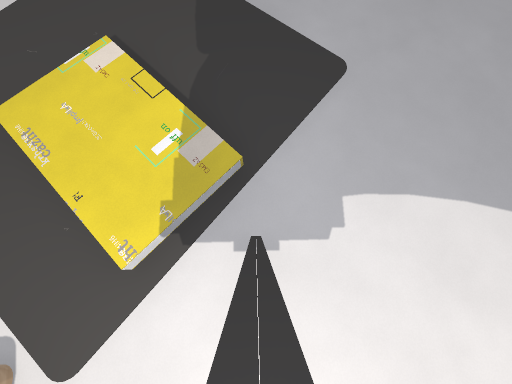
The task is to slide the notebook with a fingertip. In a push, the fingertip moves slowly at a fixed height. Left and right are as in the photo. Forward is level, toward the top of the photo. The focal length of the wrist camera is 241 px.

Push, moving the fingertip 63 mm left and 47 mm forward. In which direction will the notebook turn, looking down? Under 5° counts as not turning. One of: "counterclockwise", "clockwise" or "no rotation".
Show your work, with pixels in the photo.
The push goes from (256, 246) to (147, 164).
In the photo, it goes mostly left.
The center of mass is at (117, 138).
The push's line passes through the center of mass.
Pushing left, through the center of mass, slides it with almost no turn.
Answer: no rotation
